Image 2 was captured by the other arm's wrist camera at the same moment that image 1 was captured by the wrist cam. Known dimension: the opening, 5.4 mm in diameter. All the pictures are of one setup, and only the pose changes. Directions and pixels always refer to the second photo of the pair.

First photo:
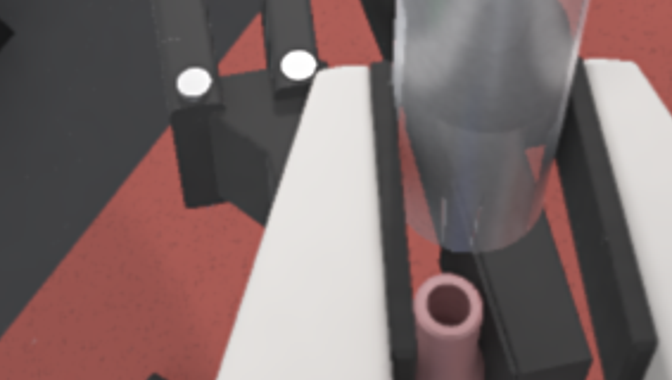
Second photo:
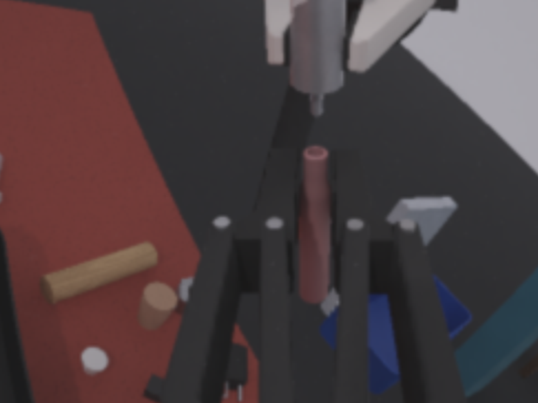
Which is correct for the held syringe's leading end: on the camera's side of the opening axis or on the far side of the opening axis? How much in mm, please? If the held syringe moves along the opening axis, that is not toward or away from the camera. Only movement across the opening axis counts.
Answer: 0.0 mm
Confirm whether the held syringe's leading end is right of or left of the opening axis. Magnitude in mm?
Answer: 0.0 mm
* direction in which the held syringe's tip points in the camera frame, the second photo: [-0.02, 0.84, 0.54]

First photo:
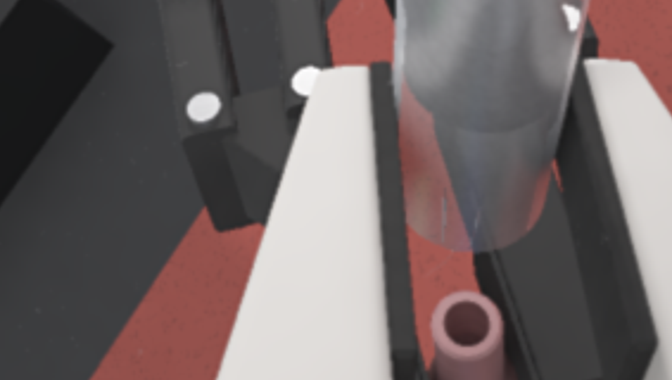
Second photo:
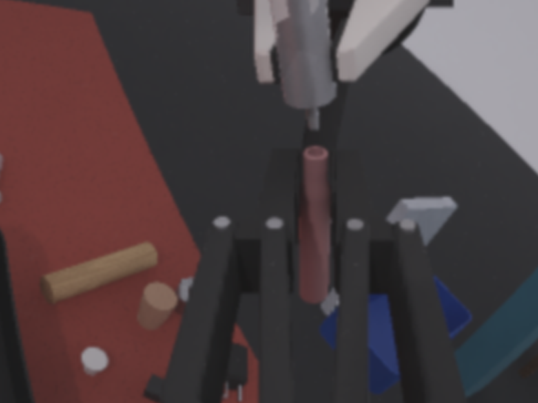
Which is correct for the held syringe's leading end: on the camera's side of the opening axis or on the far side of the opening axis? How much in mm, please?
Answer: camera's side, 3.8 mm
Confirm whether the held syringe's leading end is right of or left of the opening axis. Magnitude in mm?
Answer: left, 0.7 mm
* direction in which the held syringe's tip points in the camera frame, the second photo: [0.10, 0.85, 0.52]
